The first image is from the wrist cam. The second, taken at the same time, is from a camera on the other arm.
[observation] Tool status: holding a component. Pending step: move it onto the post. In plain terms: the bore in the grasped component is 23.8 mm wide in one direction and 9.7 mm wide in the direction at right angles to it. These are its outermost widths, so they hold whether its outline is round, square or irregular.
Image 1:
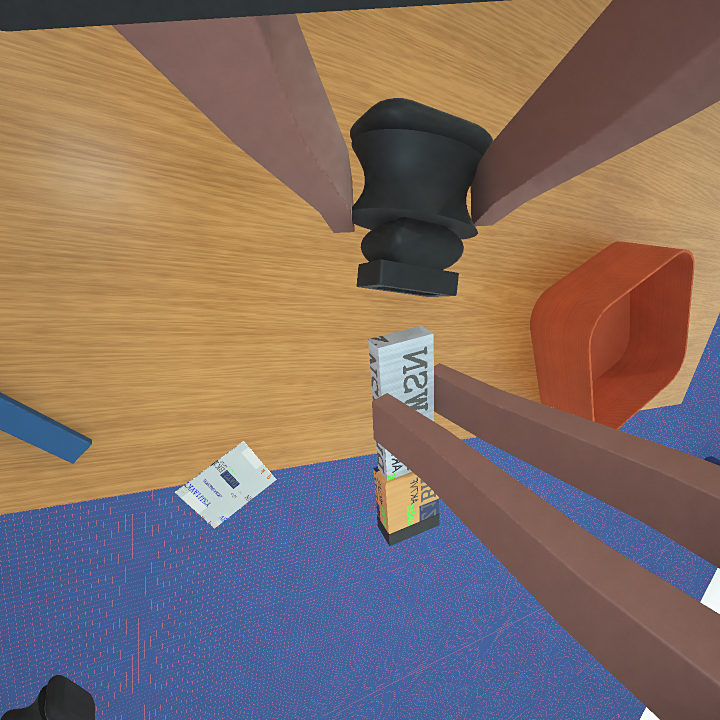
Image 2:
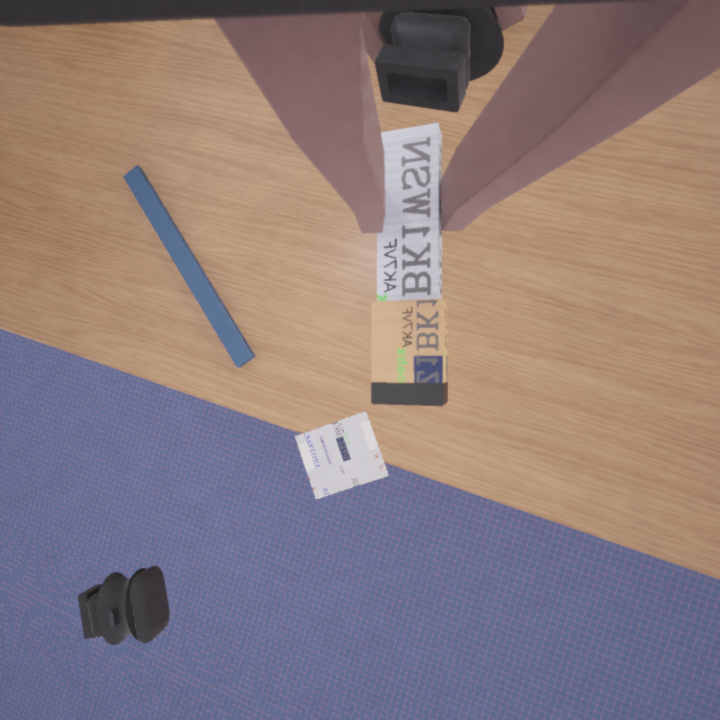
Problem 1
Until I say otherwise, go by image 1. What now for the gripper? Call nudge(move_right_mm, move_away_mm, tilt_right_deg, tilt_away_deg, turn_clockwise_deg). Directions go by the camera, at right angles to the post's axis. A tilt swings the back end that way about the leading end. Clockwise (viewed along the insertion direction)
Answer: nudge(-2.6, -1.4, -8, -25, 2)

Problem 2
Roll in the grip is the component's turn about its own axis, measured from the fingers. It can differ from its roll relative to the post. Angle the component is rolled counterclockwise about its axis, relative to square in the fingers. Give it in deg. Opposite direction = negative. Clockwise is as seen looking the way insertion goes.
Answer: 27

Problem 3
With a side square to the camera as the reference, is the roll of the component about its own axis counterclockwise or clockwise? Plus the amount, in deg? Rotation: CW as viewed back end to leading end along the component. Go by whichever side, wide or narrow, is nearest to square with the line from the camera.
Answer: counterclockwise, 31°
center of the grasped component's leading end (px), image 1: (406, 291)
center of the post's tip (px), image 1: (400, 336)
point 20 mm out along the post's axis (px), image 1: (398, 285)
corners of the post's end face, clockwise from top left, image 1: (368, 339), (421, 325), (433, 333), (378, 348)
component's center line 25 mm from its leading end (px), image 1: (413, 220)
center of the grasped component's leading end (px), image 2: (416, 87)
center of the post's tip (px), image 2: (409, 134)
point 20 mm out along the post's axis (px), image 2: (409, 81)
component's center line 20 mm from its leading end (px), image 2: (435, 47)
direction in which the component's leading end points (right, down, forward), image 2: [-0.39, 0.90, -0.20]
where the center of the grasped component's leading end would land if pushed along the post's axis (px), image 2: (417, 133)
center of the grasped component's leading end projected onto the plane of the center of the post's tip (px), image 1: (407, 334)

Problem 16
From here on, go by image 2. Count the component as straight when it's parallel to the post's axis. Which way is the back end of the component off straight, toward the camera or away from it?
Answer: Away from the camera, by 15°.

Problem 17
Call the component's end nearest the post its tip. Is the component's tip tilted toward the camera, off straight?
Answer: Yes.

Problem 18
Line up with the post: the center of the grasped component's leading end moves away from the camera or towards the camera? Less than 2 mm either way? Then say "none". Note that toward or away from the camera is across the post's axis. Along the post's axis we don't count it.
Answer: none

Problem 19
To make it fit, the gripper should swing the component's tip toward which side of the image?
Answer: Right

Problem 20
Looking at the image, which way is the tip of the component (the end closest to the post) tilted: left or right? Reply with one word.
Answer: left
